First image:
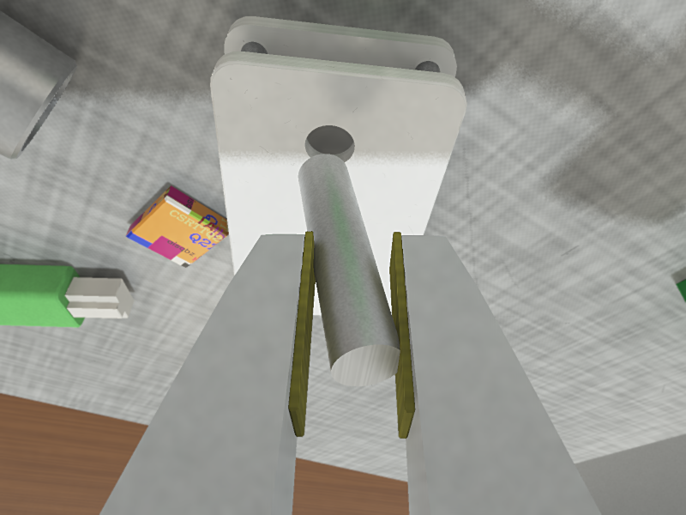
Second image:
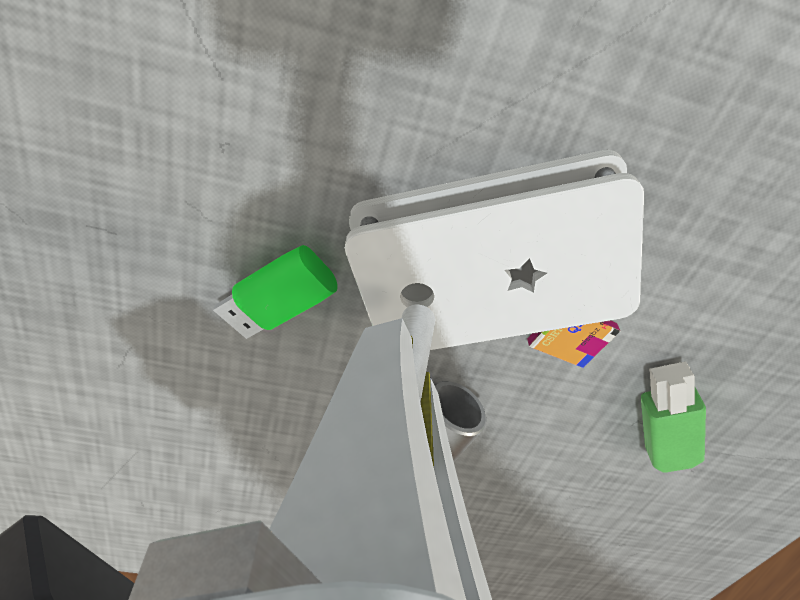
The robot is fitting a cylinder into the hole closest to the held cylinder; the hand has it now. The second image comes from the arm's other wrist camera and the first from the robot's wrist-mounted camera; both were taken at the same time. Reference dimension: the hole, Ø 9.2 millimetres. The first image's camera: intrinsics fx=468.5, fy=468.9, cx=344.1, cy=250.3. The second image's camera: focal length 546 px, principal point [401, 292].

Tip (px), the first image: [323, 175]
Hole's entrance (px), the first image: [329, 146]
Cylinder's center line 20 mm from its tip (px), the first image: [342, 257]
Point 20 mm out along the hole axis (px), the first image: [324, 225]
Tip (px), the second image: [418, 319]
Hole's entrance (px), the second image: [417, 296]
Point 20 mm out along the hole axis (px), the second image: [418, 349]
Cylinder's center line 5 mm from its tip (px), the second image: [415, 329]
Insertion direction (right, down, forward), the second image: [0.01, -0.62, 0.78]
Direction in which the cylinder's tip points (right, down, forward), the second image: [0.15, -0.49, 0.86]
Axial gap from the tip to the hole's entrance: 8.2 mm
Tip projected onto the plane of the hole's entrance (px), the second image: [417, 299]
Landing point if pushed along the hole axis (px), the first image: [325, 146]
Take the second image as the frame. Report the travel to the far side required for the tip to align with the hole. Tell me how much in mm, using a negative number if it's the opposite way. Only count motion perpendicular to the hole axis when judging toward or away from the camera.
-0.8
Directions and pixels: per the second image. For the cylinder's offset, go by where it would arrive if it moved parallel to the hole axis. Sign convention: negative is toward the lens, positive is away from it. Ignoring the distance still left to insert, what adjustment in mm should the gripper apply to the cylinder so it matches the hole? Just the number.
-0.8
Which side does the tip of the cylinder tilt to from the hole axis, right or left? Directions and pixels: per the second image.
Right
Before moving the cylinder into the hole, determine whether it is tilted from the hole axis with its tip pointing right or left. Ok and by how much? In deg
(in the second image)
8 deg right
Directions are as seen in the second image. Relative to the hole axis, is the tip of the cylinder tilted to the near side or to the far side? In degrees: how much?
9 deg to the far side
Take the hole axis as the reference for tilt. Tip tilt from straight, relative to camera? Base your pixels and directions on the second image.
9° away from the camera.
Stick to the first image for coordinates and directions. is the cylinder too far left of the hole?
yes
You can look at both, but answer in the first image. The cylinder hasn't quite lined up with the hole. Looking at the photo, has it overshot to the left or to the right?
It has overshot to the left.
